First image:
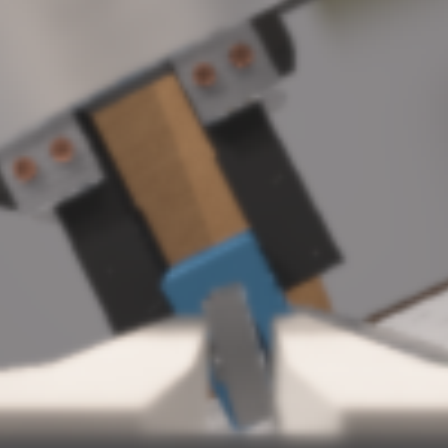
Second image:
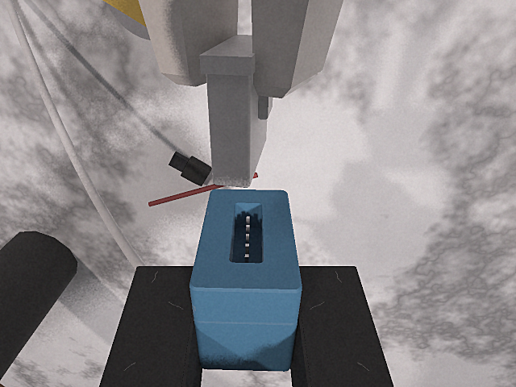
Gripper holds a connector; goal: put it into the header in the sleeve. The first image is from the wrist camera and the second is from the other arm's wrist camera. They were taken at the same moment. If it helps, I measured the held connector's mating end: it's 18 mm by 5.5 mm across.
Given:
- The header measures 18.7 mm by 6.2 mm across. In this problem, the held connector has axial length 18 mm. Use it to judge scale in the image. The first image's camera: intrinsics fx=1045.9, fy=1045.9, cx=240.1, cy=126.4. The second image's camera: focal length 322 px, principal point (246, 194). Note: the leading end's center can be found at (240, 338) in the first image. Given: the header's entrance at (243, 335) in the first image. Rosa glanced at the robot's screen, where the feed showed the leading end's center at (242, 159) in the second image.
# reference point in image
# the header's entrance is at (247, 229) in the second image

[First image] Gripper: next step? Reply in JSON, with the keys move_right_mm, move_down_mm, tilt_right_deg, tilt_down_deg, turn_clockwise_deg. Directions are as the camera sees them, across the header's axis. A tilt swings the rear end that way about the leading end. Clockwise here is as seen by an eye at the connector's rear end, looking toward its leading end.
{"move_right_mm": 0.4, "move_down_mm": 2.6, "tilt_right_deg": 0, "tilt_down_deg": 0, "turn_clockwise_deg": -9}
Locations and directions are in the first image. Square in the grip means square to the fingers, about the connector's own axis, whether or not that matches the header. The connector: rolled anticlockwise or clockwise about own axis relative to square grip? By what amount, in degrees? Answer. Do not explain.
17° anticlockwise
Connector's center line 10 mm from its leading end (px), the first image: (239, 349)
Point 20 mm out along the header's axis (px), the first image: (242, 357)
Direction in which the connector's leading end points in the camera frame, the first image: [0.01, 0.02, 1.00]
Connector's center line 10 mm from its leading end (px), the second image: (242, 99)
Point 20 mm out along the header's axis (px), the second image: (248, 135)
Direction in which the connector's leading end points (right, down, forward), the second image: [0.00, 0.84, 0.54]
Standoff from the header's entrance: 17 mm
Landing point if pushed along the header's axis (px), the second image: (243, 237)
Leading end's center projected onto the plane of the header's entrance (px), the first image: (241, 321)
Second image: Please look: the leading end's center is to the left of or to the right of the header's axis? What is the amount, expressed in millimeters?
1 mm left
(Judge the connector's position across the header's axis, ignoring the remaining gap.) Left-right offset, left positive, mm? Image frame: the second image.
1 mm
